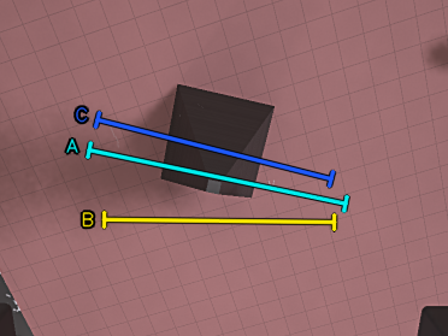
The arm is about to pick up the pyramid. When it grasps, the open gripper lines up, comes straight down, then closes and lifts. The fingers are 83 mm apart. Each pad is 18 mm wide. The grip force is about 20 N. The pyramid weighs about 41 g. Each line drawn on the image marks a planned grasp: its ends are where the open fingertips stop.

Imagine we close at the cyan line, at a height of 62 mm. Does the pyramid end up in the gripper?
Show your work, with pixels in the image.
Open fingertips: (89, 150) and (345, 203)
Way in: clear.
The fingers overlap it by 6 mm from their tips.
Width at the pads: 6 mm
Once gripped, the pads press on it about 15° from head-on.
Weight: about 41 g
Center of mass: (215, 152), 0 mm horizontally from the middle of where it's gripped
The pads can hold that.
Answer: Yes.
